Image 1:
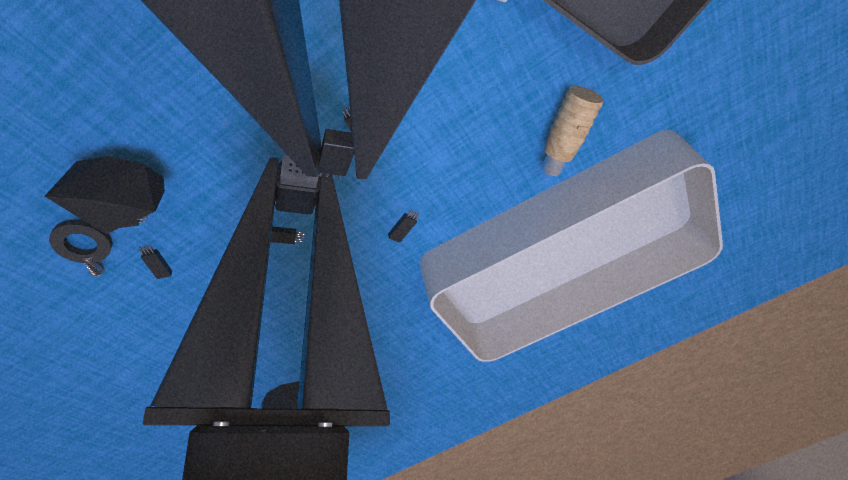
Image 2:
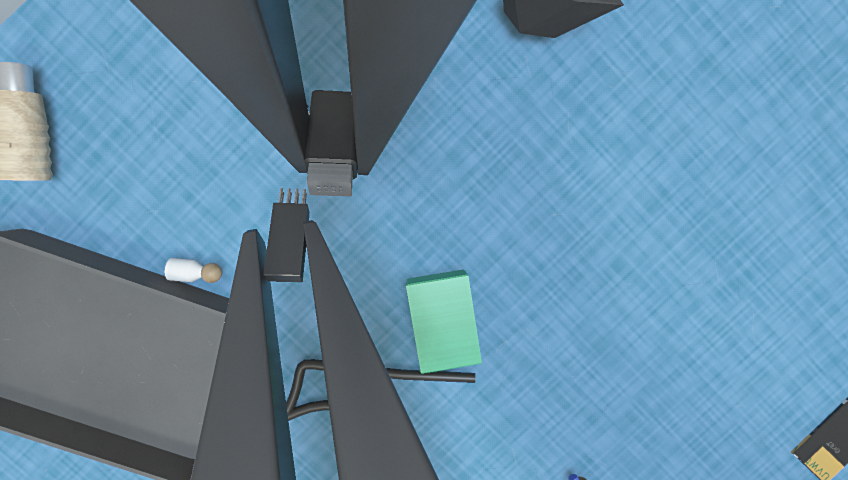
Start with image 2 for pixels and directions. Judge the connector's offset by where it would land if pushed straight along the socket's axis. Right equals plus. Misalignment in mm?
-11.9 mm
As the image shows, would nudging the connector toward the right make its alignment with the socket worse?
No
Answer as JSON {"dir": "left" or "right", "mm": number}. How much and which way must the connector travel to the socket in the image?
{"dir": "right", "mm": 11.9}
